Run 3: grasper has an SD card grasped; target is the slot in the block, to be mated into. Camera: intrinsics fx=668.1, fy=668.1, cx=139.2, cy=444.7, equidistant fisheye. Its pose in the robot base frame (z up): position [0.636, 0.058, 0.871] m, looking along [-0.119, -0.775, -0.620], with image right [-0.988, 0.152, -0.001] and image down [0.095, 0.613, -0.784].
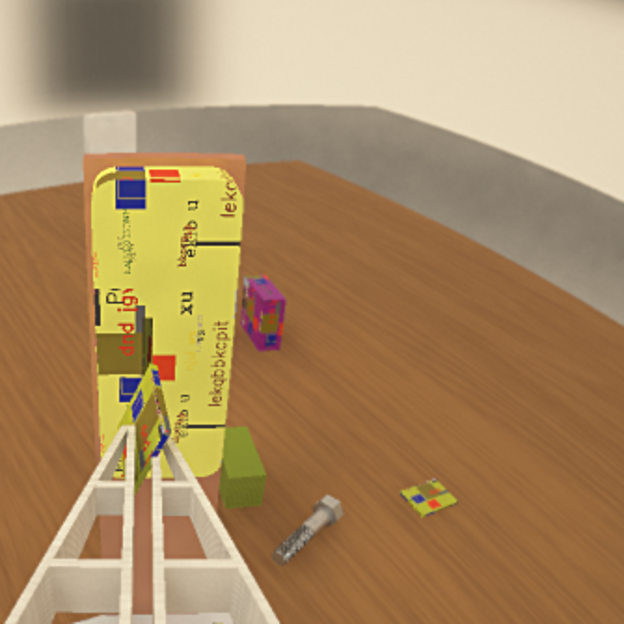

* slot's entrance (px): [147, 351]
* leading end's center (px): [136, 396]
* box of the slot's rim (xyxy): [142, 317, 152, 382]
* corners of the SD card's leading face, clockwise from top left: [150, 363], [156, 365], [123, 427], [117, 425]
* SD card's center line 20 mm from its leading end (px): [143, 437]
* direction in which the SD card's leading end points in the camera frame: [-0.10, -0.62, 0.78]
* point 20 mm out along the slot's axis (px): [149, 383]
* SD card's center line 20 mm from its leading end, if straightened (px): [138, 437]
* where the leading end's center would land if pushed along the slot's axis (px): [134, 347]
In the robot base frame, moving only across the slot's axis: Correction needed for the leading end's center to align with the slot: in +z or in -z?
-z
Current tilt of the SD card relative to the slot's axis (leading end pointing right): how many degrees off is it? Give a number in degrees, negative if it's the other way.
-4
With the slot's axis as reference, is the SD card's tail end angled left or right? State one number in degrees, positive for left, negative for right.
-4
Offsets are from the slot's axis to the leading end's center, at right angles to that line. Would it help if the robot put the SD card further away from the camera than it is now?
Yes
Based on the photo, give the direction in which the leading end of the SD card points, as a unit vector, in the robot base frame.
[-0.06, -1.00, 0.01]
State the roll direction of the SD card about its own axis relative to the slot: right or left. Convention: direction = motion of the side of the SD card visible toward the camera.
right
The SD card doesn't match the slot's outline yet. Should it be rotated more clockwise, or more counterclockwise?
It should be rotated more counterclockwise.
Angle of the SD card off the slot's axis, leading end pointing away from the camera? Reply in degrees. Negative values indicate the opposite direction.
-1
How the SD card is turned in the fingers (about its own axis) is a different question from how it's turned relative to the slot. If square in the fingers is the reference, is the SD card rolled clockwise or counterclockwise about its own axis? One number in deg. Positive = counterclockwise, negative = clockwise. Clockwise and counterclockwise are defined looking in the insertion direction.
-24
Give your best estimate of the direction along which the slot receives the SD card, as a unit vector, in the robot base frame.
[-0.13, -0.99, 0.00]
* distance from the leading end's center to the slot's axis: 4.4 mm
